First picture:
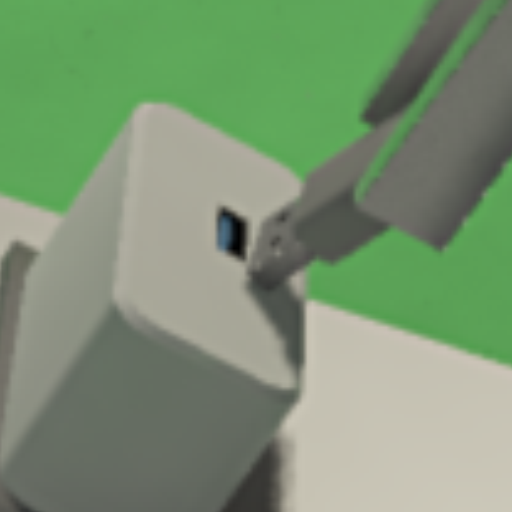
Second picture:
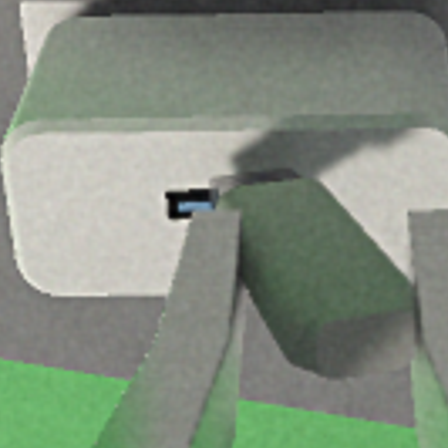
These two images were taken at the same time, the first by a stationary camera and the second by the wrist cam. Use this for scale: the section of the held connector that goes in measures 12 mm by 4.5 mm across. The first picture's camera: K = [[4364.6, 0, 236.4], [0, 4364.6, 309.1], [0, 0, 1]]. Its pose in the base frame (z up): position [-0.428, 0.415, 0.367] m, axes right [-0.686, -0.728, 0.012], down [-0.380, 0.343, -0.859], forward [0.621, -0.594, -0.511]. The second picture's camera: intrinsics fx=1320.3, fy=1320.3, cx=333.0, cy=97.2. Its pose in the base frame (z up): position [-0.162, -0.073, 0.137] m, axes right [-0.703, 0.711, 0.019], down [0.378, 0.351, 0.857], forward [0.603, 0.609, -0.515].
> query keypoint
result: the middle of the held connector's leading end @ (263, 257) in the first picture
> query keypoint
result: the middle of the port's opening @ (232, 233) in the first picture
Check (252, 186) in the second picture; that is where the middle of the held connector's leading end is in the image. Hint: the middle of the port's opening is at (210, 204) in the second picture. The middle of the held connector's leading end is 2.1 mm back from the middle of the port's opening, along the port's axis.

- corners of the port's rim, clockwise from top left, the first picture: (218, 204), (249, 220), (246, 263), (215, 247)
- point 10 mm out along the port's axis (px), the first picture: (267, 182)
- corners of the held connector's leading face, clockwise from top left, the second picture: (208, 176), (292, 166), (294, 196), (210, 207)
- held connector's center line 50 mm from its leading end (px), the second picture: (358, 333)
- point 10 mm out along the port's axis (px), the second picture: (205, 244)
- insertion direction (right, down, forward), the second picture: [-0.02, -0.48, 0.87]
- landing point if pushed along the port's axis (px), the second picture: (252, 178)
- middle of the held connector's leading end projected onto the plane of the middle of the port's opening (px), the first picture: (256, 268)
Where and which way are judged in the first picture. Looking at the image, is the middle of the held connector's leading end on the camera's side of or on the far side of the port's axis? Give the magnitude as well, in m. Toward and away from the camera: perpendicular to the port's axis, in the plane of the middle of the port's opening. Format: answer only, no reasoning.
camera's side, 0.0049 m
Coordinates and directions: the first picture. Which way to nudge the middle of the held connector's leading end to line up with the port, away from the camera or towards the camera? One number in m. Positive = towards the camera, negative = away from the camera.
-0.0049
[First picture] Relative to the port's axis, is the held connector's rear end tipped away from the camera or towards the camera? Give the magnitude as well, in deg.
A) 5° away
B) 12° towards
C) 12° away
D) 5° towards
B
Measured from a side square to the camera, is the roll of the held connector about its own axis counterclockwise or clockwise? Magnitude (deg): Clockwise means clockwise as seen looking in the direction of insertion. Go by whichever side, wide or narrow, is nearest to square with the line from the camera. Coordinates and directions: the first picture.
Can't tell exactly from this view: probably between 22° counterclockwise and 50° counterclockwise. A closer look or another angle would help.
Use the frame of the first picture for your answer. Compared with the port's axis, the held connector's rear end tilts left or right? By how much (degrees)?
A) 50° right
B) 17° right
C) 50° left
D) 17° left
B
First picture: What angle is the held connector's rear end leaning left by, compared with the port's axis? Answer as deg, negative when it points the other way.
-17
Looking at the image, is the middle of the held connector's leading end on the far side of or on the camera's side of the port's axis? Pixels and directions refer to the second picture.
camera's side
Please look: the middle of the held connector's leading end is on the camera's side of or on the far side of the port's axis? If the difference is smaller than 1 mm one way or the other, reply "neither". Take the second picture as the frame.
camera's side
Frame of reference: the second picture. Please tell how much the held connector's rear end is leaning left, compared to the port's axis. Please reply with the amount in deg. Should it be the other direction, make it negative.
-14
